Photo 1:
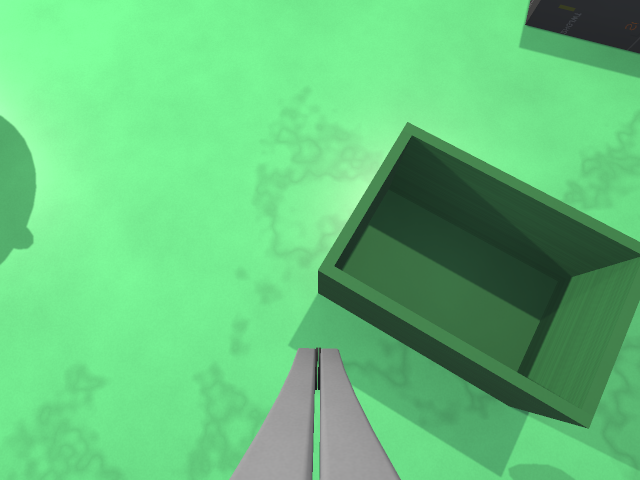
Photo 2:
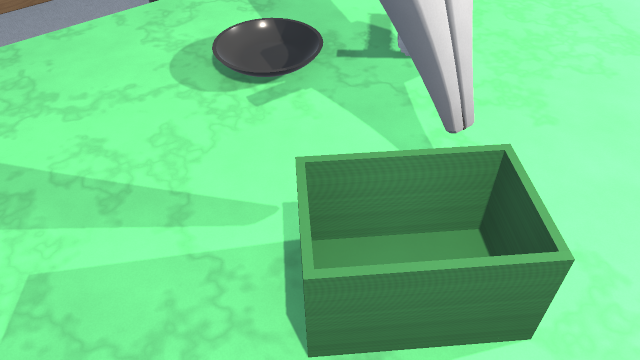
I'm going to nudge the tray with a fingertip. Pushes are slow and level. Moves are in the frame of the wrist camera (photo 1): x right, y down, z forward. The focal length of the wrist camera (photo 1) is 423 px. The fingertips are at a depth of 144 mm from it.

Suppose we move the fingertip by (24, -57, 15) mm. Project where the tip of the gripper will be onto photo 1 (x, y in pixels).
(382, 190)

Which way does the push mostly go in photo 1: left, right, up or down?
up

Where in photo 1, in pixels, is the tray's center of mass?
(458, 277)

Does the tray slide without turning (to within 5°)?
No

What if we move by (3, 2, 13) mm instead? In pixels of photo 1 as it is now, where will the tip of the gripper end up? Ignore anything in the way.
(327, 349)

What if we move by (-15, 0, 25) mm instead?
(281, 337)

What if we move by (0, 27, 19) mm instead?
(318, 412)

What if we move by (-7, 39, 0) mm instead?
(297, 469)

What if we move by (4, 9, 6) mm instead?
(328, 375)
